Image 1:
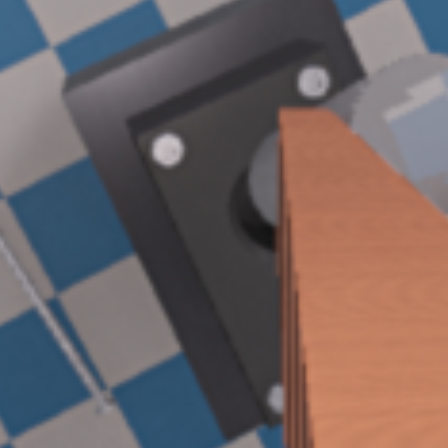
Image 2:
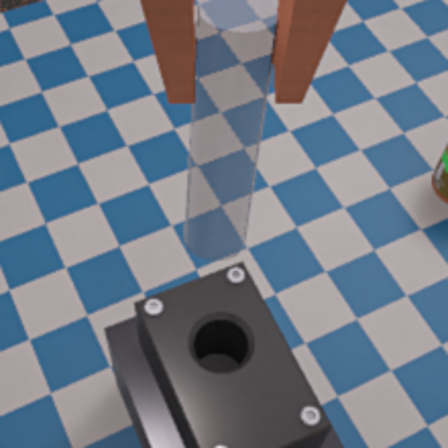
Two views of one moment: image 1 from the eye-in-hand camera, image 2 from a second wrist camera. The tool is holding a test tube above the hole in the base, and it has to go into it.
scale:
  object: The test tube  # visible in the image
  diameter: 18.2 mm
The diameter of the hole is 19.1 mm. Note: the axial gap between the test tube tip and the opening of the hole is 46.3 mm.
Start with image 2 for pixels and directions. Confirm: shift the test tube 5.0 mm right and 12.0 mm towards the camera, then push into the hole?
No. Tilt the test tube's rear end 12° towards the camera, pivoting on its tip. Then make that move, and slide it straight in.
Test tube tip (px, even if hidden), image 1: (302, 179)
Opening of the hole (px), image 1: (285, 208)
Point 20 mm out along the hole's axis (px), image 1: (301, 225)
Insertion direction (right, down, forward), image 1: [-0.10, -0.12, 0.99]
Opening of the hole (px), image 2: (221, 342)
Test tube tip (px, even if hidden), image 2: (214, 240)
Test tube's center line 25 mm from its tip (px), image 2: (221, 176)
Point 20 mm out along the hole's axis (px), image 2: (224, 316)
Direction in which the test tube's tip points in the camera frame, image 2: [-0.06, 0.68, 0.73]
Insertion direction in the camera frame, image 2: [-0.02, 0.52, 0.85]
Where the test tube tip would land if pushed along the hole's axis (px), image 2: (209, 309)
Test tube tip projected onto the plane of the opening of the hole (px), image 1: (265, 146)

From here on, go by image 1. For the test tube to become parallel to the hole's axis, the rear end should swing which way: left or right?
Left

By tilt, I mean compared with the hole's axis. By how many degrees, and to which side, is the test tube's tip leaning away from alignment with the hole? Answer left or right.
2 degrees, left
